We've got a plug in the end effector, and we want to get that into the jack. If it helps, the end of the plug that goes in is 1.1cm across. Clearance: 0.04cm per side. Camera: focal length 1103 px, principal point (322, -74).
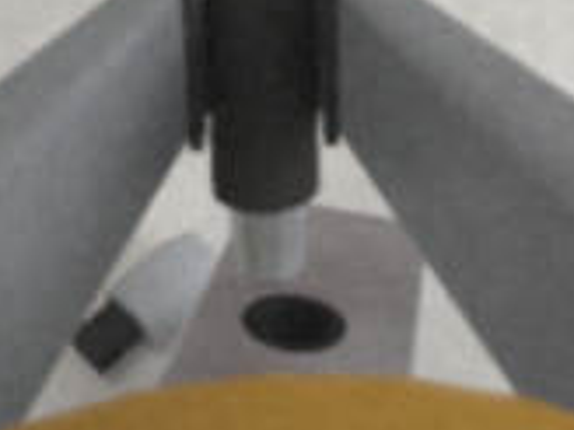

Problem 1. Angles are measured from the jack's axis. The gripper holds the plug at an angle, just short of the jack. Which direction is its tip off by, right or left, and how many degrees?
Right, 7 degrees
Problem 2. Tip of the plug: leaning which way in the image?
Right
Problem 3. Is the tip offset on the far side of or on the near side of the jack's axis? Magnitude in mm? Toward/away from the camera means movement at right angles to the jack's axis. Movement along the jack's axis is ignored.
Near side, 3 mm
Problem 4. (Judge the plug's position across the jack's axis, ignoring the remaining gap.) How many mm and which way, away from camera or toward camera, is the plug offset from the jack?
3 mm toward the camera.
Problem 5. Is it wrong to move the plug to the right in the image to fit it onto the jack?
No
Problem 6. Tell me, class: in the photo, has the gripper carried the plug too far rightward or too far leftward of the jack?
It has carried it too far leftward.
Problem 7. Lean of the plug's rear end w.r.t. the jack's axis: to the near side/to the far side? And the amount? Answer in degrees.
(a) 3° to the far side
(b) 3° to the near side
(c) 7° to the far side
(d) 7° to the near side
b
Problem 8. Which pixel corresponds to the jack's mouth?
(294, 322)
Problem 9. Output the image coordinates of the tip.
(268, 271)
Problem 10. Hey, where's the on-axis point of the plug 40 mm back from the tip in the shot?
(260, 17)
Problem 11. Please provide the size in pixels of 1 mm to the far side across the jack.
3.6
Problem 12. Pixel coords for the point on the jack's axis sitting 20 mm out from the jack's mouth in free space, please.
(308, 202)
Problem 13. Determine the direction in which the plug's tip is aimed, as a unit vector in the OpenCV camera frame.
[0.02, 0.97, 0.25]
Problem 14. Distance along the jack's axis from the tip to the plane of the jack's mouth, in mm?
10 mm
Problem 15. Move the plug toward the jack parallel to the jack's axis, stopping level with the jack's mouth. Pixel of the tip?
(261, 331)
